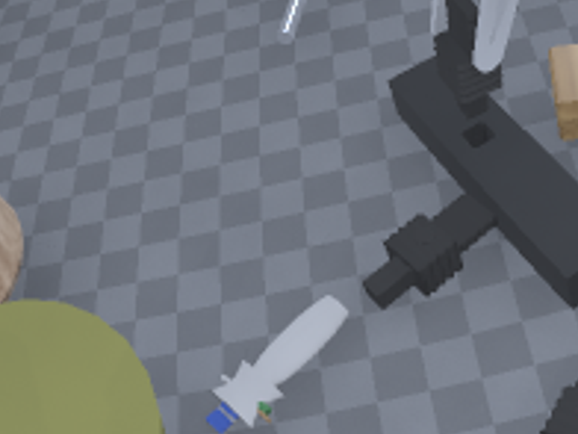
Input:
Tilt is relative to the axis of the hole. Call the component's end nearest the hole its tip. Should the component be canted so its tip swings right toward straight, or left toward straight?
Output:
Right
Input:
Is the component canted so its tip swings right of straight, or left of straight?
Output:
Left
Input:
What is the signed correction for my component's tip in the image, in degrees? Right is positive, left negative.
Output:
4°
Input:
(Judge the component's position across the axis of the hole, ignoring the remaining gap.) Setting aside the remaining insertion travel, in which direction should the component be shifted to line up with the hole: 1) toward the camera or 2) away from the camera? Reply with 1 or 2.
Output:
1
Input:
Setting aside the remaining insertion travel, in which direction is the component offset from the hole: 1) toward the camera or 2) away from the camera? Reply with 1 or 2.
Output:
2
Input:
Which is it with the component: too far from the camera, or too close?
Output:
Too far from the camera, 5.4 mm.
